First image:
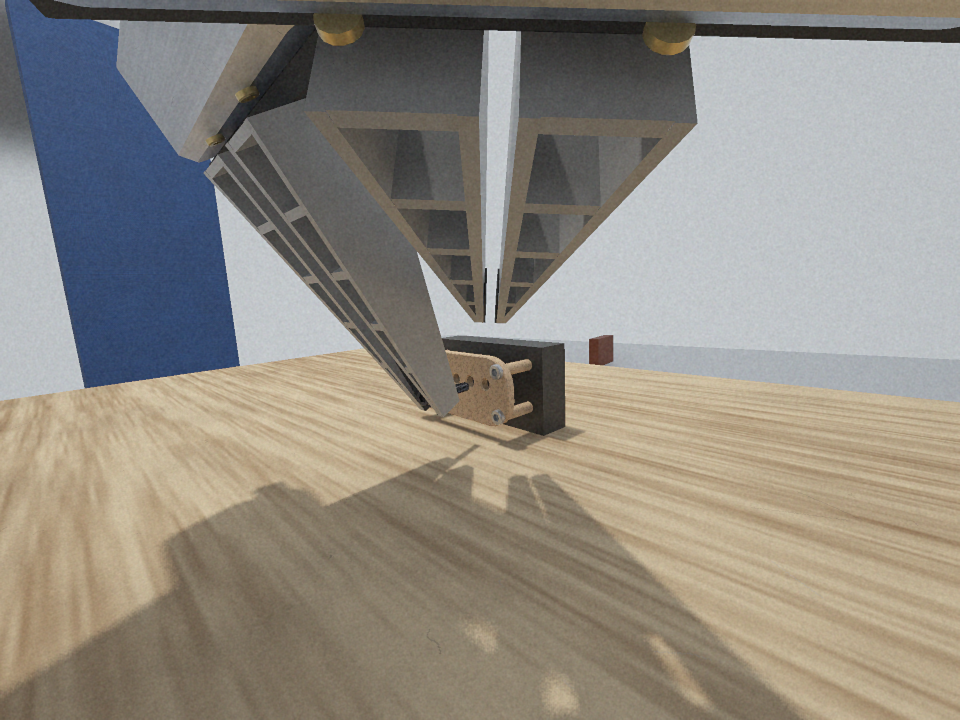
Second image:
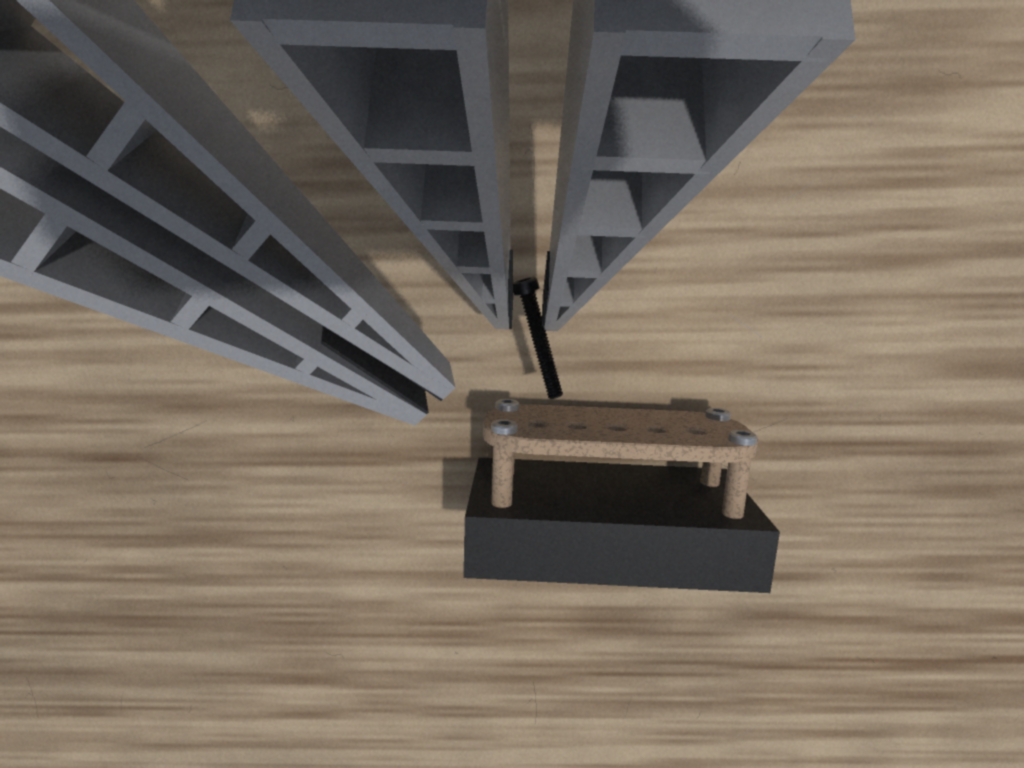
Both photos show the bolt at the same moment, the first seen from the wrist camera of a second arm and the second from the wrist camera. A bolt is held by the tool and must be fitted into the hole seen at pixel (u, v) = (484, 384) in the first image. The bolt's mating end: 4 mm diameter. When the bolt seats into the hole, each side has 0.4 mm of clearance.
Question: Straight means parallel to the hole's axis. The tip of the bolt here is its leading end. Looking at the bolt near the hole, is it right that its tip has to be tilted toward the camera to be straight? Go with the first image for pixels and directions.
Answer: Yes
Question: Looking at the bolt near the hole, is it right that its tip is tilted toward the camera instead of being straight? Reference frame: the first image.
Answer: No
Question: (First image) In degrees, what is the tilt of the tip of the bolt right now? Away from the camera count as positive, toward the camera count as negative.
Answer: +18°
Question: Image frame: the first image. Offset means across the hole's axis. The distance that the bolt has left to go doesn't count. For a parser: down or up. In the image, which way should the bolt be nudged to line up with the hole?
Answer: down
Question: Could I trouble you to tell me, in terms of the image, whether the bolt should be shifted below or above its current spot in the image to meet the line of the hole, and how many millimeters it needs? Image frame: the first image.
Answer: Below, 1 mm
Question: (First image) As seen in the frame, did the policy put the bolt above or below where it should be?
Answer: Above
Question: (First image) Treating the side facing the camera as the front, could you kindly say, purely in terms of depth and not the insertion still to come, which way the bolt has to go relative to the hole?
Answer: Toward the front
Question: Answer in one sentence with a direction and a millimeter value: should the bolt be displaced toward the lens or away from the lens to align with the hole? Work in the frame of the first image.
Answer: It should be displaced 4 mm toward the lens.
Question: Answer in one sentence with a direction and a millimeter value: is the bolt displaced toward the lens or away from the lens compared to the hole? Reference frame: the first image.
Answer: It is displaced 4 mm away from the lens.
